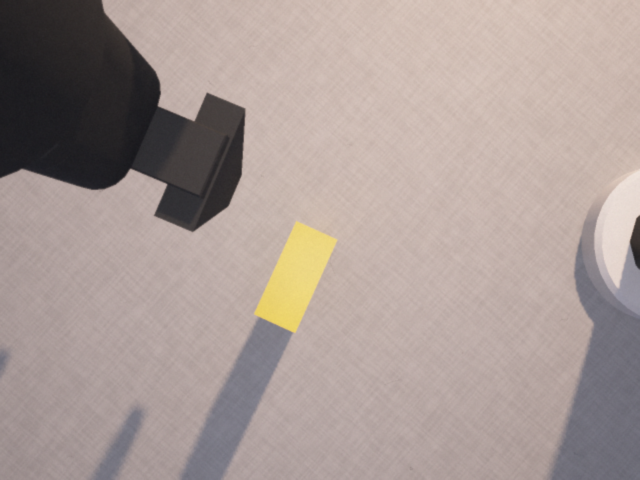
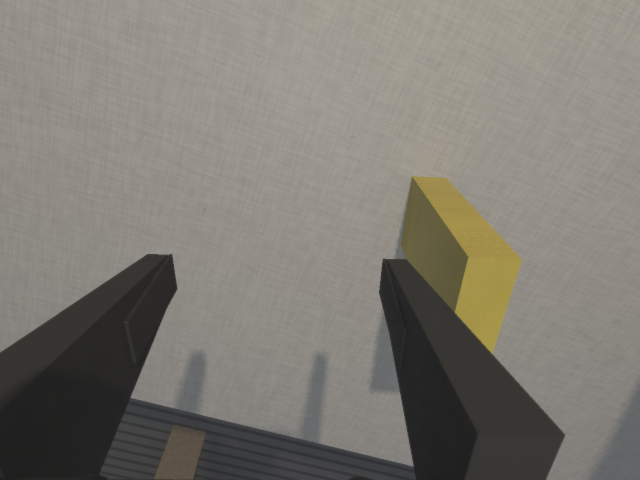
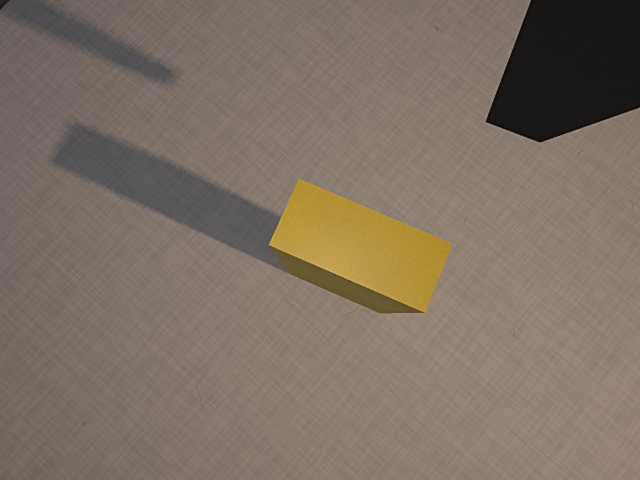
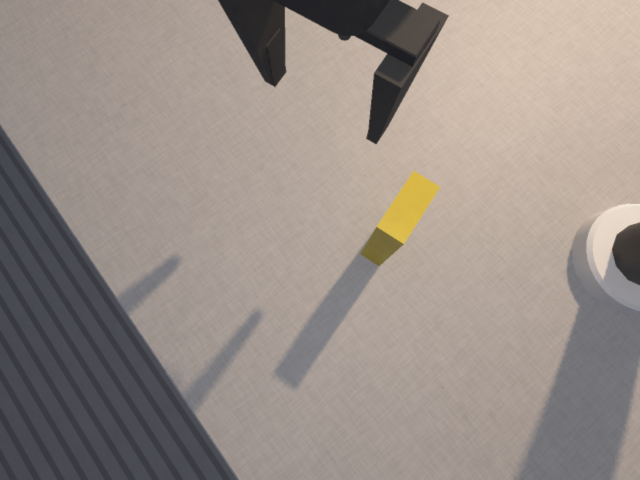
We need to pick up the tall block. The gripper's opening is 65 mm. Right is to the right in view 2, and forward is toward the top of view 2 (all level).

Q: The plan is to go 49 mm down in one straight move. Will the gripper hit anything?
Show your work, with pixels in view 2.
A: Path of the gripper's tip: (278, 273) to (287, 214)
Height above the table: 110 mm to 62 mm
Nothing is in the way.
Answer: No
